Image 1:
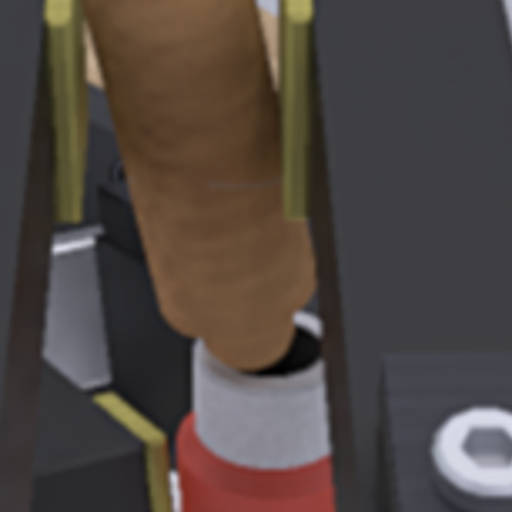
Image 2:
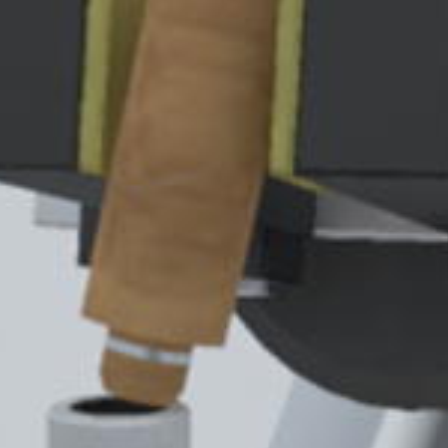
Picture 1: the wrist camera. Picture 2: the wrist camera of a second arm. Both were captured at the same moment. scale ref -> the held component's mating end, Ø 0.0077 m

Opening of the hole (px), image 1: (270, 348)
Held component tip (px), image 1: (251, 343)
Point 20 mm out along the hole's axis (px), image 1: (269, 125)
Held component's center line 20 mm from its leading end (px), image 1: (203, 142)
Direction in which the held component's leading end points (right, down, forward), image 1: [0.20, 0.90, 0.40]
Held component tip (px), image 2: (138, 396)
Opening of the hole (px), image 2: (118, 406)
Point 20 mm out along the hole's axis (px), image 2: (115, 176)
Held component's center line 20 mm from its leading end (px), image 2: (187, 171)
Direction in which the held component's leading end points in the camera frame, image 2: [-0.21, 0.97, 0.10]
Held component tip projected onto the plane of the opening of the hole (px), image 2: (138, 406)
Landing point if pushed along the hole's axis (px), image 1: (252, 352)

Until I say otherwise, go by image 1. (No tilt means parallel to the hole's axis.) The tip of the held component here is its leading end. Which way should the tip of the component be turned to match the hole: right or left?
Left

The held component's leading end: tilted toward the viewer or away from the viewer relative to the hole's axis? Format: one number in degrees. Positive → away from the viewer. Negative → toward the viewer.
8.3

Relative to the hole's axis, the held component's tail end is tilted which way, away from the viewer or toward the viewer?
Toward

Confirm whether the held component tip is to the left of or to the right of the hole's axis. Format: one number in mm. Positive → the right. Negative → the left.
-1.6

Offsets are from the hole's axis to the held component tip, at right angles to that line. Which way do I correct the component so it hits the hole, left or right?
right
